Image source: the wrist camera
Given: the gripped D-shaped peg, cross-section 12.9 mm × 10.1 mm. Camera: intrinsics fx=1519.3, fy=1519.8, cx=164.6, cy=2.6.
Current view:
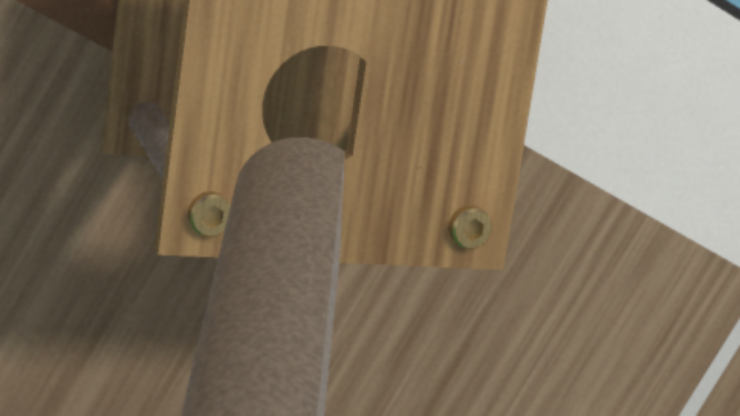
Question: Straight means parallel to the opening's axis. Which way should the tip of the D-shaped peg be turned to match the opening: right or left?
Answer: Left
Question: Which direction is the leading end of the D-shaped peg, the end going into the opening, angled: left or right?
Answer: right
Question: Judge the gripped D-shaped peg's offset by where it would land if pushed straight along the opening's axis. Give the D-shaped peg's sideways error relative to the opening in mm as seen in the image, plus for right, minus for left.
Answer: -12.4 mm
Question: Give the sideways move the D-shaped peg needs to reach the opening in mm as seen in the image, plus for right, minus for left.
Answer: +12.4 mm
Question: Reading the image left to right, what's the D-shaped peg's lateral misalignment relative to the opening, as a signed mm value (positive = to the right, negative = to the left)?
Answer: -12.4 mm
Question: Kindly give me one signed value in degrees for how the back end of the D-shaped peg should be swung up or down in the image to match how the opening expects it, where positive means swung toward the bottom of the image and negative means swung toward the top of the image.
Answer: -10°
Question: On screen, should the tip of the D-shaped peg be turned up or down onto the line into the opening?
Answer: down
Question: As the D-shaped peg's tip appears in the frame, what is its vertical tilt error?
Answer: Tip tilted up
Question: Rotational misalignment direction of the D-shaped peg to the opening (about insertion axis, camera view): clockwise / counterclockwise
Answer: counterclockwise
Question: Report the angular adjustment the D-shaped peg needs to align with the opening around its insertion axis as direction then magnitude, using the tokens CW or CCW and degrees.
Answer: CW 7
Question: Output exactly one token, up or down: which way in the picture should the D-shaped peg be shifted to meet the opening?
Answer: down
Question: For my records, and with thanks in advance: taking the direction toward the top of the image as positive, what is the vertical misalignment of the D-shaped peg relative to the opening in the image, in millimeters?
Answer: +1.3 mm
